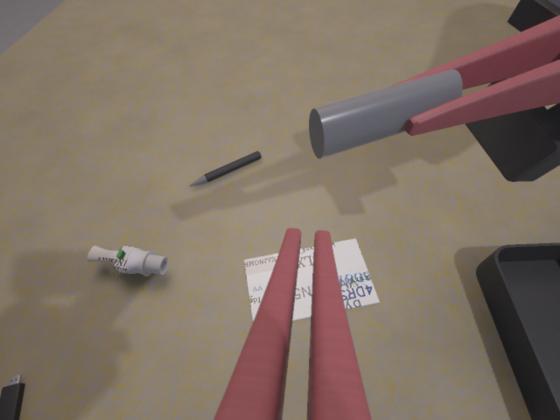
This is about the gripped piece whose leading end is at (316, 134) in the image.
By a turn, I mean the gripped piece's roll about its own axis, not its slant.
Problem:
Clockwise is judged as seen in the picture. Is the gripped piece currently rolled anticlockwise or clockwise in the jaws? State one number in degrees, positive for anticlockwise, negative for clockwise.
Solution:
+15
